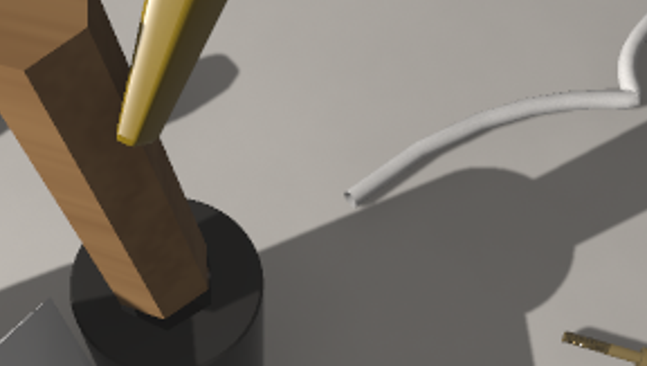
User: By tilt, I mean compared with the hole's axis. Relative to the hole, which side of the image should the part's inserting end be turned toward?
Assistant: Left

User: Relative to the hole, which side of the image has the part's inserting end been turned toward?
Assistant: Right

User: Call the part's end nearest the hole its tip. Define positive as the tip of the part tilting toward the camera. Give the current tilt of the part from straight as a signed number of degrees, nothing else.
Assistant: 9

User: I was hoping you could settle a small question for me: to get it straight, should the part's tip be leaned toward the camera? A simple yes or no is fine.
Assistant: No

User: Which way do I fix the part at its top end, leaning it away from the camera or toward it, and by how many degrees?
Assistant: Toward the camera, 9°
